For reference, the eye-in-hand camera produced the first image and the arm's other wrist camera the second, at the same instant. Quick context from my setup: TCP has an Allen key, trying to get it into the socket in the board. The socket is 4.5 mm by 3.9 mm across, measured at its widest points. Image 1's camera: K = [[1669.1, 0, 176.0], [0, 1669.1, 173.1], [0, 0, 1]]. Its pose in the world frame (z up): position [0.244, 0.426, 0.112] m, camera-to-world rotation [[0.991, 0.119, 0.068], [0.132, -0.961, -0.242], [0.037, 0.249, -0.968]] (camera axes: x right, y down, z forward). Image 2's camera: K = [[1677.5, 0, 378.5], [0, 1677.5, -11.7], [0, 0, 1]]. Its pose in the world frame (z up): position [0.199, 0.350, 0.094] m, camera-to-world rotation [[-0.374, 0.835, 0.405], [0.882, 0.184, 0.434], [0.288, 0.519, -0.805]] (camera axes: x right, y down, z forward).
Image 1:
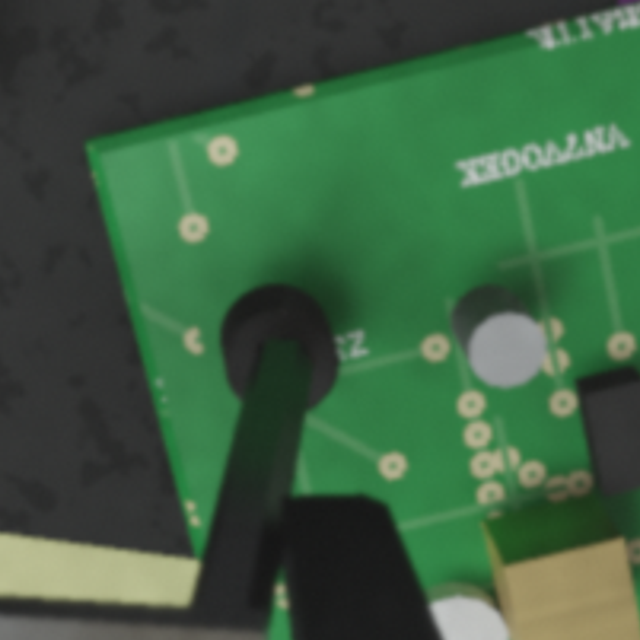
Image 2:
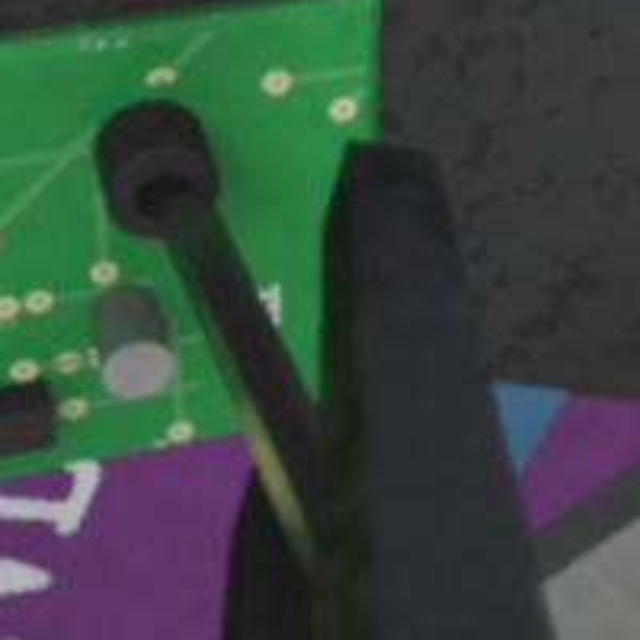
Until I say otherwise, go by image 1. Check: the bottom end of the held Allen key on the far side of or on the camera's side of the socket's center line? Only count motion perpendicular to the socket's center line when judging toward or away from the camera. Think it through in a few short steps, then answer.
Image 1: tip at (282,364), socket at (282,366)
Image 2: tip at (186,216), socket at (165,197)
Let g be the gap along the axis, d the offset away from image 1's camera, and s the offset to the right in image 1
s ≈ 0.0 mm
In image 1 it looks -0.1 mm out along the axis: 0.37 g + 0.93 d = -0.1
In image 2 it looks 1.5 mm out along the axis: 0.64 g - 0.12 d + 0.76 s = 1.5
Solving: g = 2.2 mm, d = -1.0 mm
Answer: Camera's side
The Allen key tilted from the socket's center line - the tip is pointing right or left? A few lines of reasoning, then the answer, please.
Tip at (282,364)
30 mm back along its center line: (234,592)
If it were straight, that would be at (345,591)
The difference has a component of 107.5 px left
At about 21.08 px/mm, that's 107.5 / 21.08 = 5.1 mm
Its tail end leans asin(5.1 / 30) = 10° that way, so its tip points right
Answer: Right
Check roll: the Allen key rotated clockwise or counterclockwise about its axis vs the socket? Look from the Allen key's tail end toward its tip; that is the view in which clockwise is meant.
Clockwise
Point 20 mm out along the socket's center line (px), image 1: (319,498)
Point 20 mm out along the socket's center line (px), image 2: (231,419)
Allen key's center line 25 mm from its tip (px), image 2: (294,448)
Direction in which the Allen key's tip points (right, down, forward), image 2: [-0.32, -0.36, 0.87]
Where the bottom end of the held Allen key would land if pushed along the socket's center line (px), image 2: (180,195)
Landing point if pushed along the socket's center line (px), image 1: (279,352)
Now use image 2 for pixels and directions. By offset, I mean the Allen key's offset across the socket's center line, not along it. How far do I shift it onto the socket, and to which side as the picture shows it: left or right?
1.0 mm to the left
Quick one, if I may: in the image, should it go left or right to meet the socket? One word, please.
left
